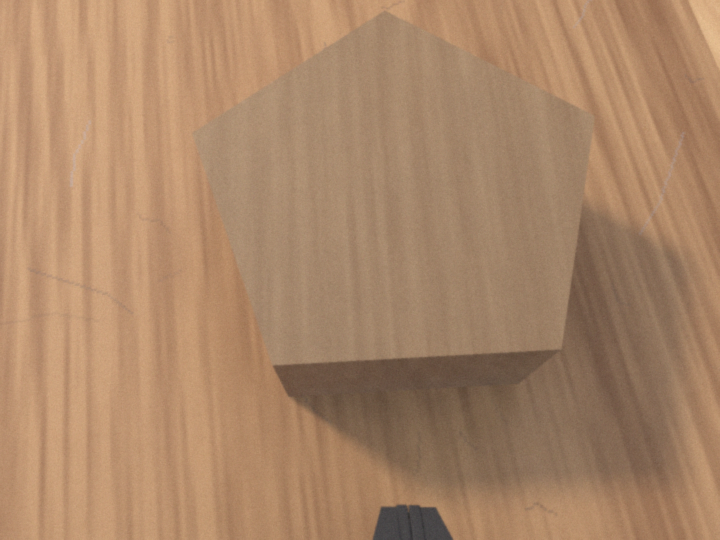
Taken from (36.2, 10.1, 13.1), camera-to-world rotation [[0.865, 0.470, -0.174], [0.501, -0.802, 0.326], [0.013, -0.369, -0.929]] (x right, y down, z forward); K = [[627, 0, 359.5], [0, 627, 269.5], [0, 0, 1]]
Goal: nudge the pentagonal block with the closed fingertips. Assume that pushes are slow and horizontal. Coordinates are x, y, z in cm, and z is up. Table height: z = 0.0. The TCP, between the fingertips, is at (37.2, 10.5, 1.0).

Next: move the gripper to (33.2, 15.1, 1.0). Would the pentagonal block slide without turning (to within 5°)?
No

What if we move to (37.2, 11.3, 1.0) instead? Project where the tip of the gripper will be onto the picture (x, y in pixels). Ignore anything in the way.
(429, 490)
